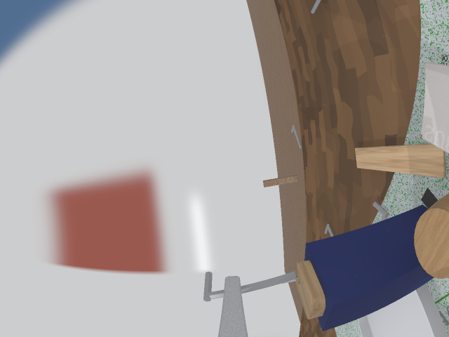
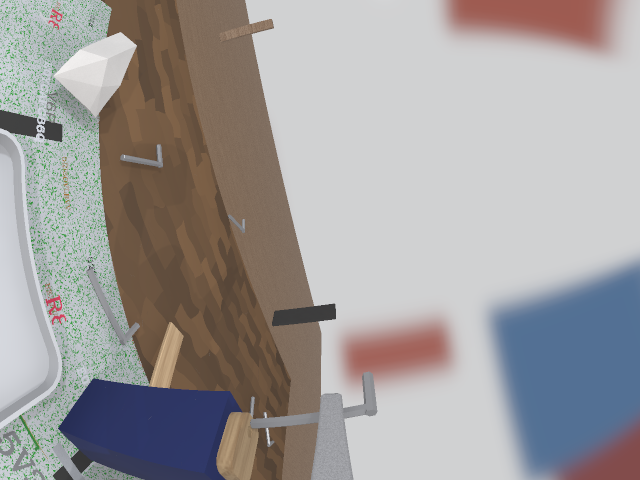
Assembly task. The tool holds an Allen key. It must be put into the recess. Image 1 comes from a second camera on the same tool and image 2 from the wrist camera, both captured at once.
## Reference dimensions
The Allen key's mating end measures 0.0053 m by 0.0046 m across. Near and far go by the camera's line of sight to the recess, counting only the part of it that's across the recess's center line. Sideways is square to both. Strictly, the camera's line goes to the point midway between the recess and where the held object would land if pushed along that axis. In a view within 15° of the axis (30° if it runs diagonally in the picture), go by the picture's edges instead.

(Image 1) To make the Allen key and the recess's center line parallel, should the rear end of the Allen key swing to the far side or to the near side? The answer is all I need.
Near side

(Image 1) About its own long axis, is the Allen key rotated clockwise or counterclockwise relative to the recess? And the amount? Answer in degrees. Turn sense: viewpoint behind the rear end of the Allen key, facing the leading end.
Clockwise, 1 degree

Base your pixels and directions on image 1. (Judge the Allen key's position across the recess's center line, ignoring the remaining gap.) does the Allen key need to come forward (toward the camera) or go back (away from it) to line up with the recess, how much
forward, 2.9 mm

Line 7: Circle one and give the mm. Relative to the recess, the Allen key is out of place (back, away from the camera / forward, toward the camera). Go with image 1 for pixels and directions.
Back, away from the camera, 2.9 mm

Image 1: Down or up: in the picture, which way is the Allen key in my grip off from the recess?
up

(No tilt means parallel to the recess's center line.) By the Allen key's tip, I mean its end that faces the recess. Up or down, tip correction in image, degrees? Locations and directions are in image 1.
Down 6°

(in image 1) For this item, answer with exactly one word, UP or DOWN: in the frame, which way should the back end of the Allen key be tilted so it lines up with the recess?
UP

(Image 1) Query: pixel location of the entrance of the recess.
(298, 280)

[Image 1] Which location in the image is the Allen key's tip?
(295, 274)

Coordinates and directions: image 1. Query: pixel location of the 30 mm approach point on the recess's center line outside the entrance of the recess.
(247, 289)

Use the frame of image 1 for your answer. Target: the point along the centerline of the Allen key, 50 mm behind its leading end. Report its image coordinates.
(216, 294)

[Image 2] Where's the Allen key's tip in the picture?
(252, 423)

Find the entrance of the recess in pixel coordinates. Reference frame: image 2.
(249, 431)

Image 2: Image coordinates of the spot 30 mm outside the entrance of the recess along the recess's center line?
(313, 431)

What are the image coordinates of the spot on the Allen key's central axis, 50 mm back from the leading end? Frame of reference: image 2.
(356, 411)

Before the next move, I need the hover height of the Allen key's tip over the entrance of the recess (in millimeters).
0.5 mm

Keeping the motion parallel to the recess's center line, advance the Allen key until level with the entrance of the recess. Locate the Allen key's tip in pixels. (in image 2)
(251, 423)

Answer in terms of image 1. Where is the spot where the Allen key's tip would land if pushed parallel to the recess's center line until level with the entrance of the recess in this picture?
(296, 274)

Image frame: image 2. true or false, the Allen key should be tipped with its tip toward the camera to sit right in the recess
true
